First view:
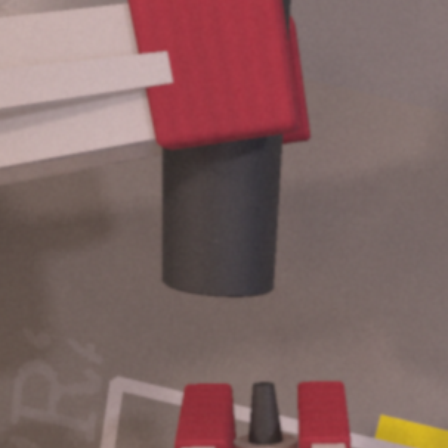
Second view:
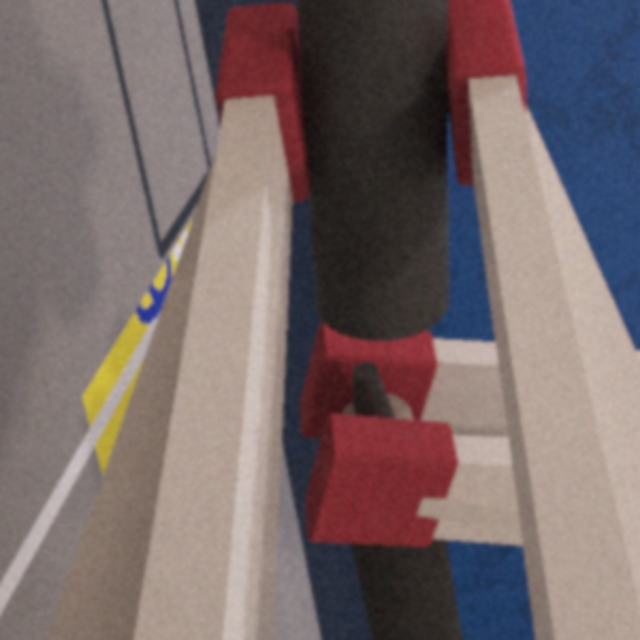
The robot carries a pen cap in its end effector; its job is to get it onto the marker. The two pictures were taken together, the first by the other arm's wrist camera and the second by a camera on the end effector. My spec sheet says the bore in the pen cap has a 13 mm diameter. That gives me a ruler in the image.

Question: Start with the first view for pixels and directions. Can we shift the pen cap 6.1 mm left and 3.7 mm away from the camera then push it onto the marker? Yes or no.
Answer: No. That move goes the wrong way. Tilt the pen cap's back end 5 deg left and 7 deg away from the camera, pivoting on its leading end. Shift the pen cap 6.1 mm right and 3.7 mm away from the camera. Then push it straight on.
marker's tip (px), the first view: (263, 383)
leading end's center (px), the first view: (218, 285)
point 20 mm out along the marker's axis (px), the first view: (258, 253)
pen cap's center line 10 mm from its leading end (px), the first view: (220, 214)
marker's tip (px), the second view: (364, 370)
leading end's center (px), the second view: (382, 303)
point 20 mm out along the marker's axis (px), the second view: (341, 253)
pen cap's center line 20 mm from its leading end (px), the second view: (377, 158)
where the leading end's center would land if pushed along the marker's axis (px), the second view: (399, 395)
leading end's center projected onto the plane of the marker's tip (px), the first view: (224, 389)
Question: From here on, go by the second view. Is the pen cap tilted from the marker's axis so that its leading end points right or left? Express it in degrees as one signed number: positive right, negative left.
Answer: -7
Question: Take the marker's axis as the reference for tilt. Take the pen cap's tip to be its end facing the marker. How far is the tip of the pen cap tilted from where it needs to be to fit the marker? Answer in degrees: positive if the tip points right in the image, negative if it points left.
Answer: -7°
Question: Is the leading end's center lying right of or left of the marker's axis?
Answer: right
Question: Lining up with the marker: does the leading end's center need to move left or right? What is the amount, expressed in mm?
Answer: 3.9 mm left
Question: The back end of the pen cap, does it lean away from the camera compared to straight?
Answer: Yes
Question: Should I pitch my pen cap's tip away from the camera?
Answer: Yes.
